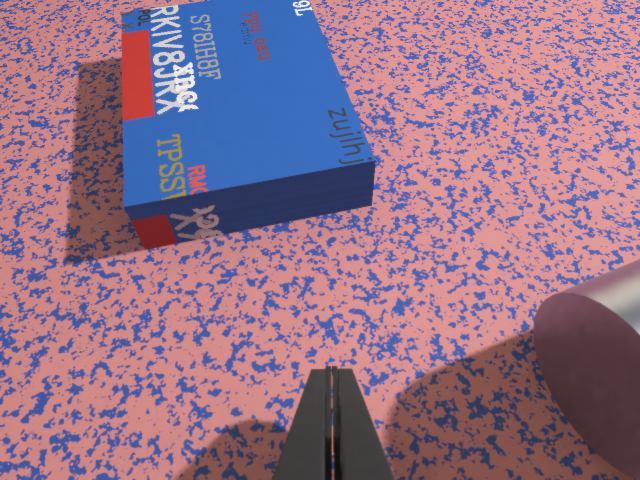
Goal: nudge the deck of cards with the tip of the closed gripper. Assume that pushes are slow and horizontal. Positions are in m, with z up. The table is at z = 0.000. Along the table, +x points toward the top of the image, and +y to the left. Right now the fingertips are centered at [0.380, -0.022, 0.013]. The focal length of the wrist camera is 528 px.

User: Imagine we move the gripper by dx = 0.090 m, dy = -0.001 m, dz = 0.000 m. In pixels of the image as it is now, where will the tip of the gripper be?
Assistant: [331, 119]

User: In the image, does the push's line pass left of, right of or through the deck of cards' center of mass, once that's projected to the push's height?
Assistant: Right of it

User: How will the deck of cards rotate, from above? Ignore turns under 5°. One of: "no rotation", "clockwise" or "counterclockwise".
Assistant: counterclockwise

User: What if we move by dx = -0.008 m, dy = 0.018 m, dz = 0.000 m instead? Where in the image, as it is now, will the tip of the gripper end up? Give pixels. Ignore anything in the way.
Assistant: [246, 430]

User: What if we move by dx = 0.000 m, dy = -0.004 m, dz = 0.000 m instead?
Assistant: [350, 391]

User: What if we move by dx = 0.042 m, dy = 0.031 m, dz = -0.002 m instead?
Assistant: [216, 242]
